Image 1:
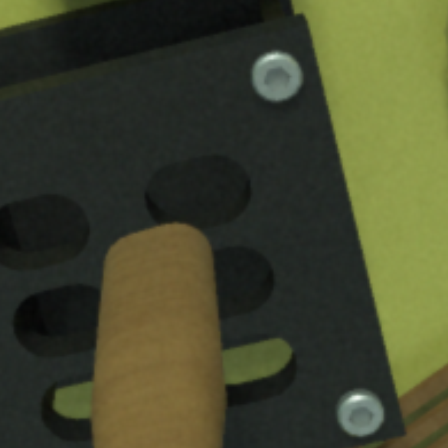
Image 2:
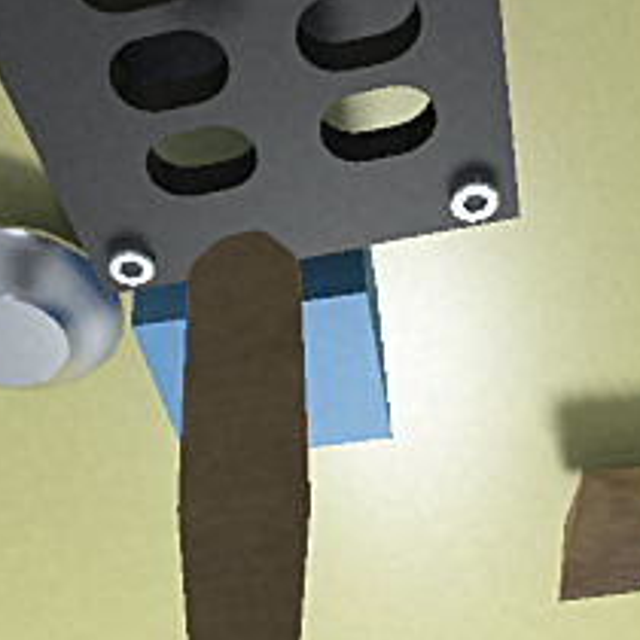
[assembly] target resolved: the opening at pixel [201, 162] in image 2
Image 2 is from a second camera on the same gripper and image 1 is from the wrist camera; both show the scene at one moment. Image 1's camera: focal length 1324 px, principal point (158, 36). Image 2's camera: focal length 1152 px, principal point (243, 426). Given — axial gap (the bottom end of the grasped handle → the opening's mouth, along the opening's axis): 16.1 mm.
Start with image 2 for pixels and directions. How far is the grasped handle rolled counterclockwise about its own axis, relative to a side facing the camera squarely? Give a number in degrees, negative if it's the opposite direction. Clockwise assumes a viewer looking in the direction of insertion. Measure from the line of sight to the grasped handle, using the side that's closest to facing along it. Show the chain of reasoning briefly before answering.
Across its leading end, its midline runs from (211, 257) to (276, 242)
Square to the camera, that would run from (210, 250) to (277, 250)
So it's rolled about 18° counterclockwise
Answer: 18
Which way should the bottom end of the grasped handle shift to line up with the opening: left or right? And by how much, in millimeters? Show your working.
Leading end at (243, 250), opening at (201, 162)
Gap along the axis ≈ 16.1 mm
Pushed straight in, it lands at (243, 158)
Its miss has a component of 42.1 px right
Scale that way ≈ 8.19 px/mm
Offset = 42.1 / 8.19 = 5.1 mm
Answer: left, 5.1 mm
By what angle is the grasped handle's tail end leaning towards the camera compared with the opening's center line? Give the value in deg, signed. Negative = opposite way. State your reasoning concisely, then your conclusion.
If it were straight, the grasped handle would be seen about 43° from end-on
It's seen about 43° from end-on
Its tail end leans 43 - 43 = 0°
Answer: 0
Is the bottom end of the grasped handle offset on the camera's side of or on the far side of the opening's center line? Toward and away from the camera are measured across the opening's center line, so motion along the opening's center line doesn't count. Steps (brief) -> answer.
Image 2: leading end at (243, 250), opening at (201, 162)
Image 1: leading end at (158, 248), opening at (198, 194)
Let g be the gap along the axis, d the offset away from image 2's camera, and s the offset to the right in image 2
s ≈ 5.1 mm
In image 2 it looks 9.5 mm out along the axis: 0.63 g + 0.78 d - 0.02 s = 9.5
In image 1 it looks 6.1 mm out along the axis: 0.37 g - 0.92 d - 0.1 s = 6.1
Solving: g = 16.1 mm, d = -0.7 mm
Answer: camera's side
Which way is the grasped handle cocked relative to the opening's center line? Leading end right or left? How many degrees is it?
0°
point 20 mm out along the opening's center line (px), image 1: (203, 258)
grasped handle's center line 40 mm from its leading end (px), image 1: (158, 434)
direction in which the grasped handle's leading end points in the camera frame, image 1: [0.00, -0.26, 0.97]
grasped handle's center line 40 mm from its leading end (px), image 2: (243, 551)
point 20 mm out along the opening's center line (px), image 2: (197, 277)
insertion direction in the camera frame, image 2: [0.00, -0.79, 0.62]
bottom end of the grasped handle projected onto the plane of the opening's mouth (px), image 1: (158, 197)
